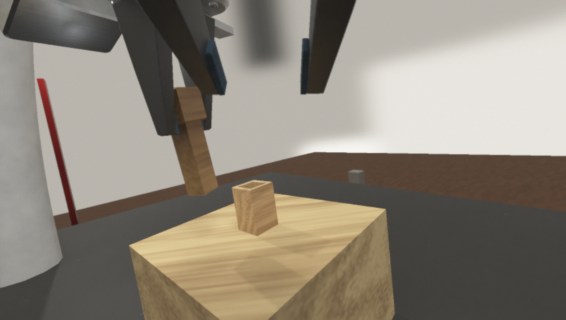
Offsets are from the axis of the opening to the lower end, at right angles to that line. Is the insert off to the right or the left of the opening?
It's off to the left.
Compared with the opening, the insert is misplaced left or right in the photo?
Left
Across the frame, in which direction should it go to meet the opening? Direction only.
right
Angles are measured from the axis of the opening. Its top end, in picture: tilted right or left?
left
